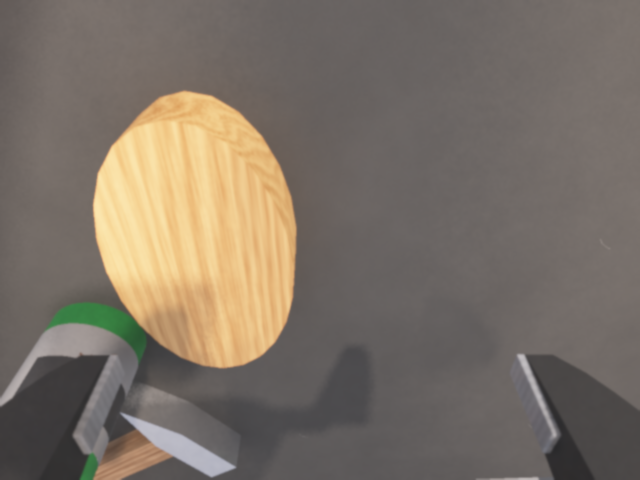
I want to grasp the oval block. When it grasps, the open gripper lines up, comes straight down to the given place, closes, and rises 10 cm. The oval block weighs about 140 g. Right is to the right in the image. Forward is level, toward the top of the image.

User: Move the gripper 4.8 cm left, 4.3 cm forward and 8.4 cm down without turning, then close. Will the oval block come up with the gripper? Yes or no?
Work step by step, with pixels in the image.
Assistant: Open fingertips: (42, 100) and (332, 101)
Their height above the table: 1.0 cm
Way in: clear.
The fingers overlap it by 2.0 cm from their tips.
They meet a corner or a slope.
That's too steep for friction to hold.
Answer: No
